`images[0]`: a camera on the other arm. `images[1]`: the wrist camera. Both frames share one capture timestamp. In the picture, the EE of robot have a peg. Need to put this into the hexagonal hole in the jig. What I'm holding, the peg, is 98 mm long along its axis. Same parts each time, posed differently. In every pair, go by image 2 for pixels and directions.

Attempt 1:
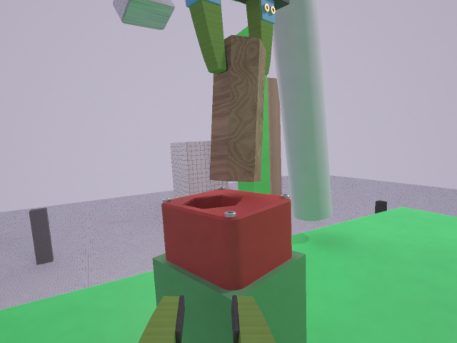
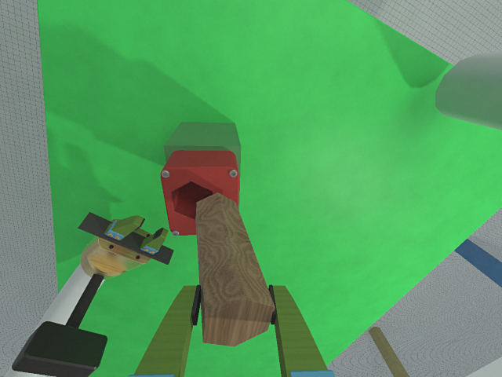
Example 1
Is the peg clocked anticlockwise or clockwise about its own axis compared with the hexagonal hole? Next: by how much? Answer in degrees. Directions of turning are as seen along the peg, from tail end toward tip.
Clockwise, 6°
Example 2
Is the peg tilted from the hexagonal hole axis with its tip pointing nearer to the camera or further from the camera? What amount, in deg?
Further, 2°
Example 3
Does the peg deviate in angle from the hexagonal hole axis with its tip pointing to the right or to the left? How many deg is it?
Left, 8°
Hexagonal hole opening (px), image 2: (192, 202)
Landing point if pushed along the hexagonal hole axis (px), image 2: (216, 204)

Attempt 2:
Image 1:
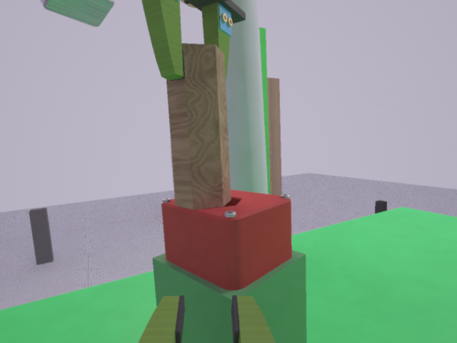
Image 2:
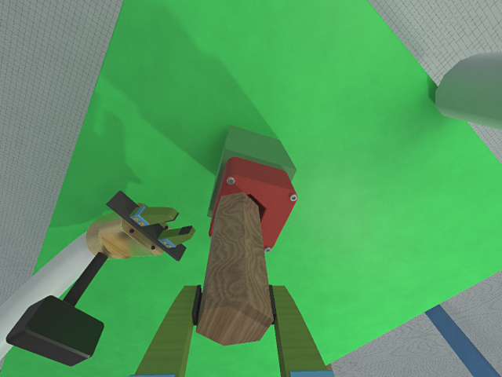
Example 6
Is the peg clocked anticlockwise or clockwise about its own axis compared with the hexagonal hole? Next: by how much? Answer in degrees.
Clockwise, 1°
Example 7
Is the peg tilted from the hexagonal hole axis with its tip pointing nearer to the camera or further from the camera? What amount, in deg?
0°
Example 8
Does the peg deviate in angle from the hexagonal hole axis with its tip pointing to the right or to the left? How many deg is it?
0°
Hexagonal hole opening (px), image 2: (243, 213)
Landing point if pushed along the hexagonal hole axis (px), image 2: (236, 209)

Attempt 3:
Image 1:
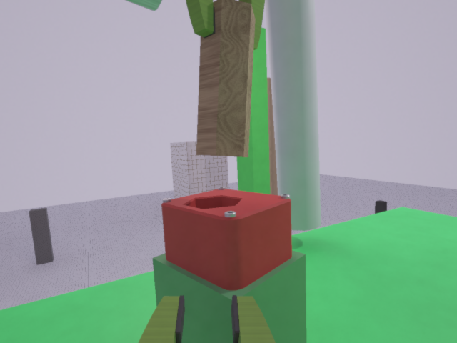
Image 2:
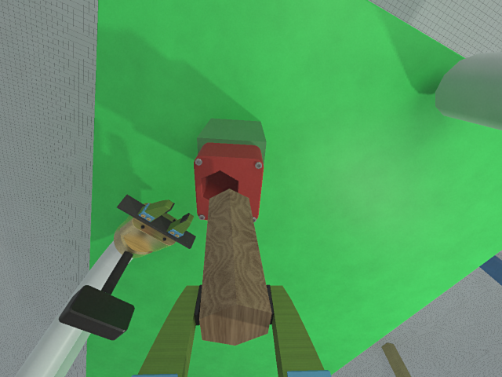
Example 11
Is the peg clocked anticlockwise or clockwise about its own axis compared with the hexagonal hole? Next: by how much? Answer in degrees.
Anticlockwise, 1°
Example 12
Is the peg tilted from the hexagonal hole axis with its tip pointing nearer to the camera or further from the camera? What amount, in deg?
Nearer, 1°
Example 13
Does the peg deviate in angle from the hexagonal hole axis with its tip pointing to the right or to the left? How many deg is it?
Left, 6°
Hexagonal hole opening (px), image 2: (219, 189)
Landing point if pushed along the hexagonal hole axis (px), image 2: (231, 190)
